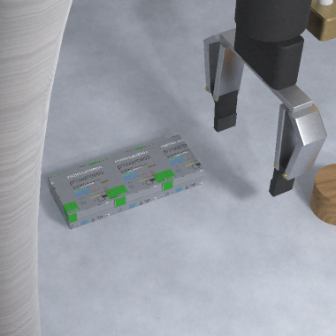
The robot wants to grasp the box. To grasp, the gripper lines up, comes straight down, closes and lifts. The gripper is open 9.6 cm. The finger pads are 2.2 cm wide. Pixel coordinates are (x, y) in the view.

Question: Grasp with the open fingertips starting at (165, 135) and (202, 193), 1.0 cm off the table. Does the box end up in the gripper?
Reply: Yes
